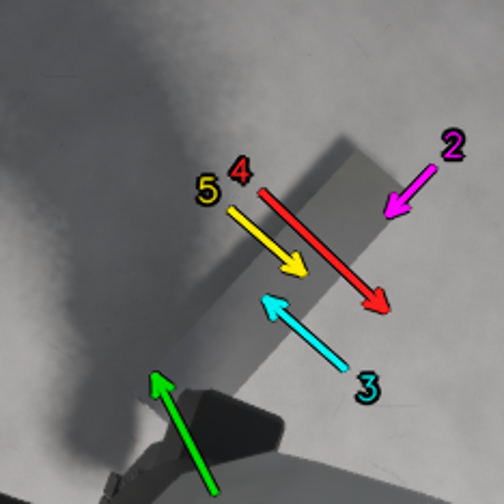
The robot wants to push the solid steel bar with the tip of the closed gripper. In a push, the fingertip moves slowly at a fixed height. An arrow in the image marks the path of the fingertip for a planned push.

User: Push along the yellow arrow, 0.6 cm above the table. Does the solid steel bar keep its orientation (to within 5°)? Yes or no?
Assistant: No
